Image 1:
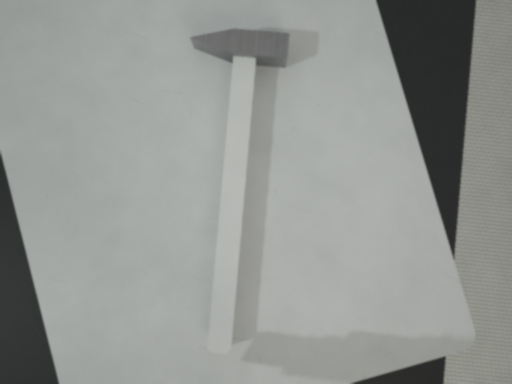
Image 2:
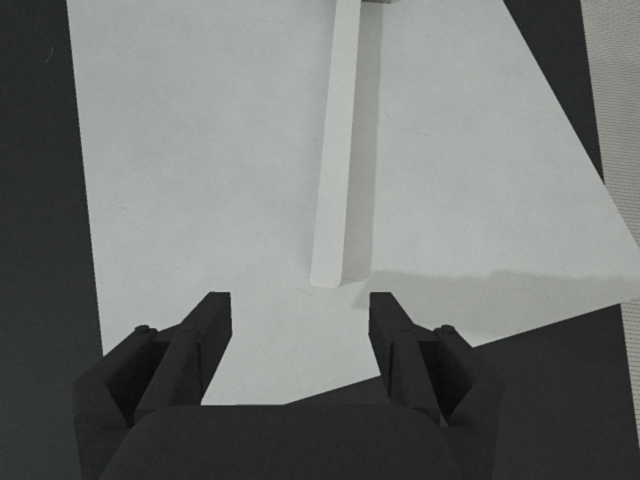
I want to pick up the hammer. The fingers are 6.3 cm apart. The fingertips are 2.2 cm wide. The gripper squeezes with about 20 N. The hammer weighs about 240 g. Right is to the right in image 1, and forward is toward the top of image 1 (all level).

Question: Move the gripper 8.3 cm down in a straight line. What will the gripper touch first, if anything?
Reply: The table
